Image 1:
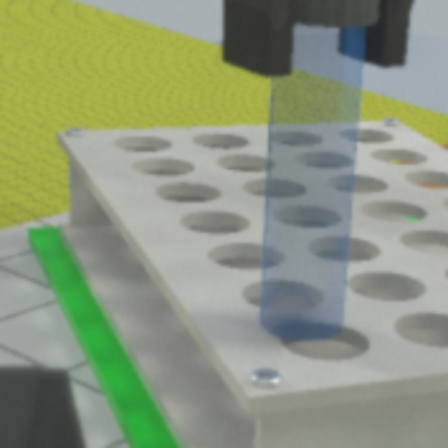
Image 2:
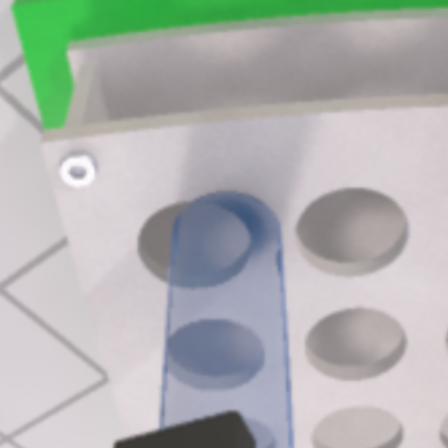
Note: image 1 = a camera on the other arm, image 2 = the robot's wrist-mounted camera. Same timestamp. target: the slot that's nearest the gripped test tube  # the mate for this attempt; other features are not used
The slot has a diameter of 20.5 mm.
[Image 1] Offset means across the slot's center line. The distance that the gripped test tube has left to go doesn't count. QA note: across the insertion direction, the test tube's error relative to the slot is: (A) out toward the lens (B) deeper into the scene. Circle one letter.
B
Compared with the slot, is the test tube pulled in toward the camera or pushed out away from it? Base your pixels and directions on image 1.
Pushed out
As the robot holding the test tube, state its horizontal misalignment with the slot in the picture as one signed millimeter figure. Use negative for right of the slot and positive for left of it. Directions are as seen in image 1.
+5.7 mm
